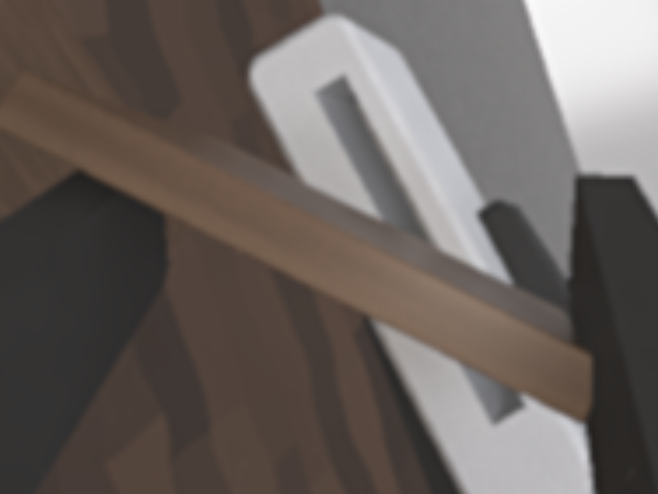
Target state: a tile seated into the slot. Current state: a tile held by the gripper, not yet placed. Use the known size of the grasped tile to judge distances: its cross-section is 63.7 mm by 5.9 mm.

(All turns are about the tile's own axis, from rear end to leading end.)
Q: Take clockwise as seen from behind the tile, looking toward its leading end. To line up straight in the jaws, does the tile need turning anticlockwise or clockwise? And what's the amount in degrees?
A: Anticlockwise, 24 degrees

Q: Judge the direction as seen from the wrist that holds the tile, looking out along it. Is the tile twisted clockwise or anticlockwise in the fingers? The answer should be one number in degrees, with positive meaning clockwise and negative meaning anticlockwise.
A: 24
